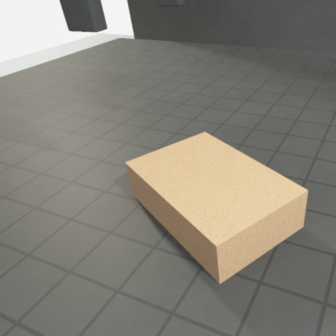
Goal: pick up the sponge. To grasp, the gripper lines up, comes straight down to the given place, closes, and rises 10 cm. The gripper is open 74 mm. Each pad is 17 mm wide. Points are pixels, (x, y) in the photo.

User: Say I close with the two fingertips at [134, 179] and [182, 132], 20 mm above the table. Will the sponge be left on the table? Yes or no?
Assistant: Yes
